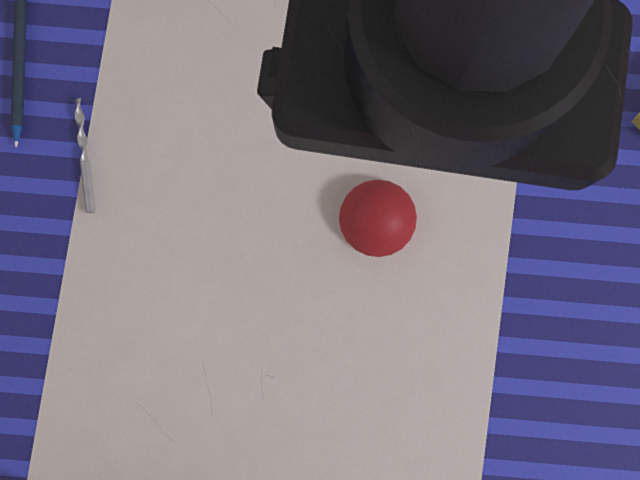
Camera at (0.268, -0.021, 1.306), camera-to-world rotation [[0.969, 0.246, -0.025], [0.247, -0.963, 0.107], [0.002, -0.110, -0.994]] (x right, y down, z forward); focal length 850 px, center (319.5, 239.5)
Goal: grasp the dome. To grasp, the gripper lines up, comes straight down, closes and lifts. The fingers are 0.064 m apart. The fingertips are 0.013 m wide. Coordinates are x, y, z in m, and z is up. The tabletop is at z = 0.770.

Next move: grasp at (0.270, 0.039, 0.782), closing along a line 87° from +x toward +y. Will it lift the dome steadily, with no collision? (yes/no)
no
